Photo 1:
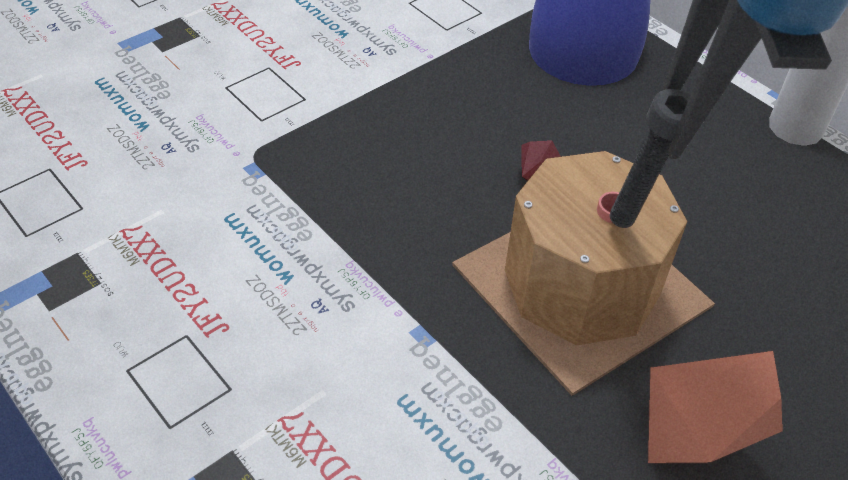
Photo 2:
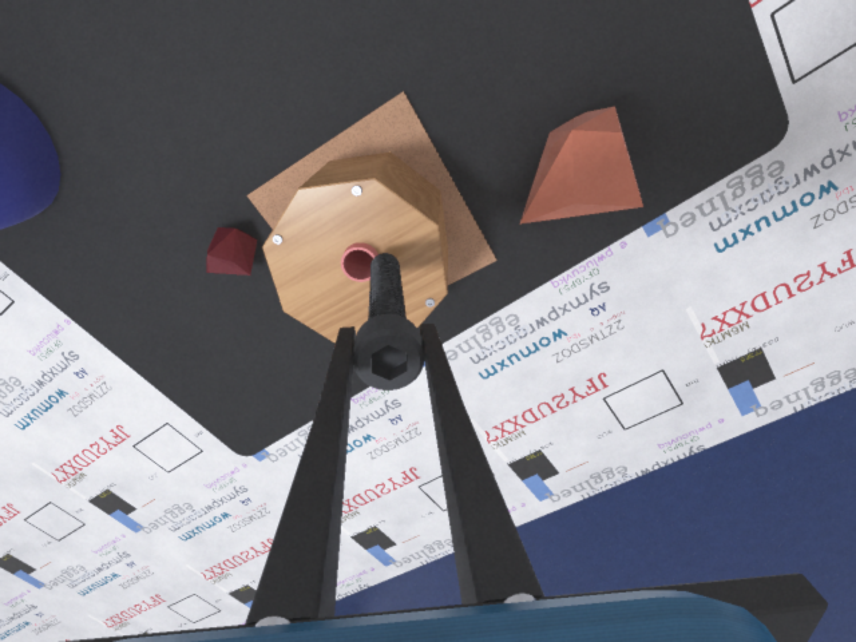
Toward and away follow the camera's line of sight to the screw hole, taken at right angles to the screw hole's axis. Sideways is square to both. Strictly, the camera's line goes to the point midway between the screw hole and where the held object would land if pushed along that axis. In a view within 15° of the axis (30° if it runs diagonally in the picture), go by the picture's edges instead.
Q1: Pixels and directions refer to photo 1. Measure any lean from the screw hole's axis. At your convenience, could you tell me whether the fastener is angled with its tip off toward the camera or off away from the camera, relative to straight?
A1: Away

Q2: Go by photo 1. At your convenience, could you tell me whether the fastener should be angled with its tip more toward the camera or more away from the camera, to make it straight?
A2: Toward

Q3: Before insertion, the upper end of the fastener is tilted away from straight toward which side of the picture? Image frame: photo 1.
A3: Right

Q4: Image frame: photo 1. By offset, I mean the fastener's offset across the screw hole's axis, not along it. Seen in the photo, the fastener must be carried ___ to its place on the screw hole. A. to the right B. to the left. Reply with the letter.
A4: B

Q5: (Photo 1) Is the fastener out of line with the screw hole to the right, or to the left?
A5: right

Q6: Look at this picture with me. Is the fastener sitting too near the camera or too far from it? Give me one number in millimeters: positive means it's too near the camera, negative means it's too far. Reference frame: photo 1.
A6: +13.1 mm

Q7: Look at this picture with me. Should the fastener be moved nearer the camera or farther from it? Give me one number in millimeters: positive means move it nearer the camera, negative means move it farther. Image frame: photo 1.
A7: -13.1 mm
